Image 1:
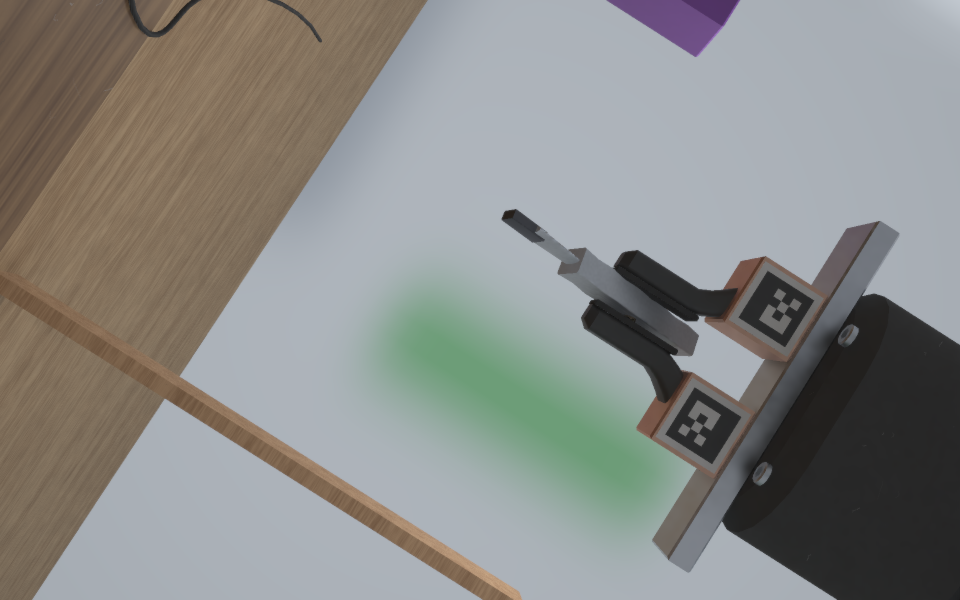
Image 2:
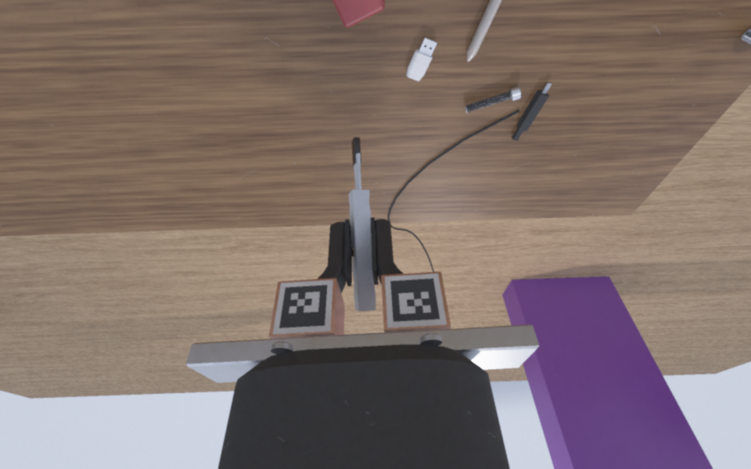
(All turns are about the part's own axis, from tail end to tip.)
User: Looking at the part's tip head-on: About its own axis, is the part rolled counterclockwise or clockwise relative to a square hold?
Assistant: Counterclockwise

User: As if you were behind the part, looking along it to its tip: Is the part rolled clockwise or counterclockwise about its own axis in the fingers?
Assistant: Clockwise

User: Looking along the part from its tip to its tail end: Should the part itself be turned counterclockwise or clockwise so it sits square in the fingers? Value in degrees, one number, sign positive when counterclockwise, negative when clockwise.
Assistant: -19

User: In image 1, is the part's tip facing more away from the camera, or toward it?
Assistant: Toward

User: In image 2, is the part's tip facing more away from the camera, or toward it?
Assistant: Away

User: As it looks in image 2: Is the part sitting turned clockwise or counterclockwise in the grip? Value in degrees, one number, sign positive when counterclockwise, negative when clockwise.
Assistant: -19
